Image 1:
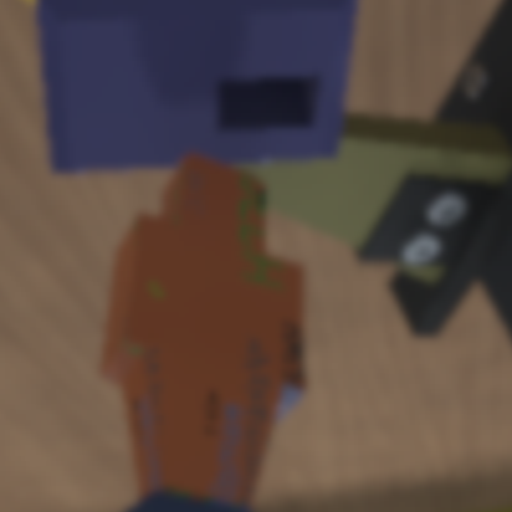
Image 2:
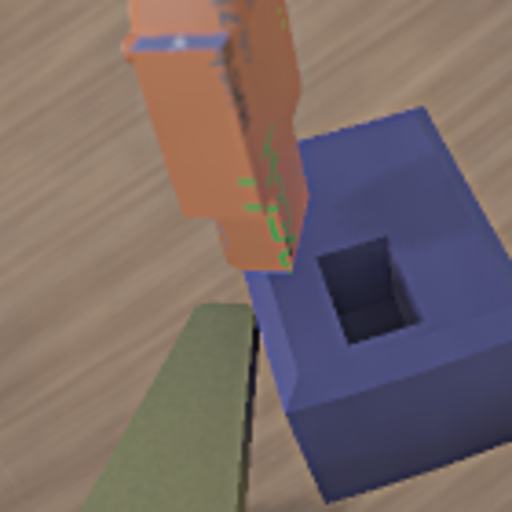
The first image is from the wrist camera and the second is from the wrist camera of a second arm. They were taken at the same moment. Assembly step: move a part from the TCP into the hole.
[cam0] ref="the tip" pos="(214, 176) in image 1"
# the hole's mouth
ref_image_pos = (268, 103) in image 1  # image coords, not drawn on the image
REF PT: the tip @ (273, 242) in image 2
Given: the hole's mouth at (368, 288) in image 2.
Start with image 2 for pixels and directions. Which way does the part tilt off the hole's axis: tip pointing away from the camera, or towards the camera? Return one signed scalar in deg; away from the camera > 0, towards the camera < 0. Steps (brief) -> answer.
If it were straight, the part would be seen about 38° from end-on
It's seen about 46° from end-on
Its rear end leans 46 - 38 = 8° away from the camera, so its tip points towards the camera
Answer: -8

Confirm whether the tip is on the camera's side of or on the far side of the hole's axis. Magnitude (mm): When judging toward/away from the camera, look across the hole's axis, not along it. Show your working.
Image 2: tip at (273, 242), hole at (368, 288)
Image 1: tip at (214, 176), hole at (268, 103)
Let g be the gap along the axis, d the offset away from image 2's camera, and s the offset to the right in image 2
s ≈ -7.7 mm
In image 2 it looks 5.6 mm out along the axis: 0.55 g + 0.83 d + 0.07 s = 5.6
In image 1 it looks 6.4 mm out along the axis: 0.67 g - 0.23 d - 0.71 s = 6.4
Solving: g = 3.2 mm, d = 5.3 mm
Answer: Far side, 5.3 mm

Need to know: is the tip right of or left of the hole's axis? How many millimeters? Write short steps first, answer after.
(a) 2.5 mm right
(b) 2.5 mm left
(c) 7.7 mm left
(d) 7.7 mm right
Tip at (273, 242), hole at (368, 288)
Gap along the axis ≈ 3.2 mm
Pushed straight in, it lands at (279, 262)
Its miss has a component of 80.5 px left
Scale that way ≈ 10.44 px/mm
Offset = 80.5 / 10.44 = 7.7 mm
Answer: c

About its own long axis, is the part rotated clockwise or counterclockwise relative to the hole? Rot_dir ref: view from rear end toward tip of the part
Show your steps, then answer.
Across its tip, its midline runs from (249, 242) to (298, 243)
Matched to the hole, that would run from (249, 249) to (297, 236)
So it's rolled about 23° clockwise
Answer: Clockwise
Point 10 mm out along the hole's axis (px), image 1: (282, 169)
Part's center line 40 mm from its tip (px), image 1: (196, 503)
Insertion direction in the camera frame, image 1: [-0.10, -0.65, 0.75]
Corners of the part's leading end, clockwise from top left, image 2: (257, 215), (304, 216), (291, 272), (241, 270)
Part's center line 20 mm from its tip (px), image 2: (228, 69)
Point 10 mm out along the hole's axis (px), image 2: (357, 225)
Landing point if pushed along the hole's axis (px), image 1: (210, 156)

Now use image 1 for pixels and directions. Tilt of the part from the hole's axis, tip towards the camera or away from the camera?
Away

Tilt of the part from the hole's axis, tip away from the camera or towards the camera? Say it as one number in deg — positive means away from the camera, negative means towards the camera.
2
